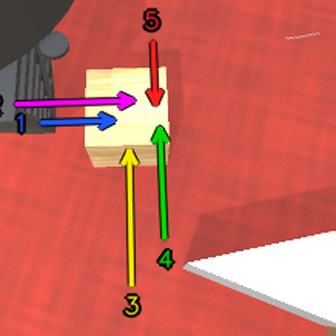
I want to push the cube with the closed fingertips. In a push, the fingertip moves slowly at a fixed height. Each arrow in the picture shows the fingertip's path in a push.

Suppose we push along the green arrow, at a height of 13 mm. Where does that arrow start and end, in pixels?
From (164, 237) to (159, 128)

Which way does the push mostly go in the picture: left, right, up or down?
up

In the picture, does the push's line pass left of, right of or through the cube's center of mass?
Right of it

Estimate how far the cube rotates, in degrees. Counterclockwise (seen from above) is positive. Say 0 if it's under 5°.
28
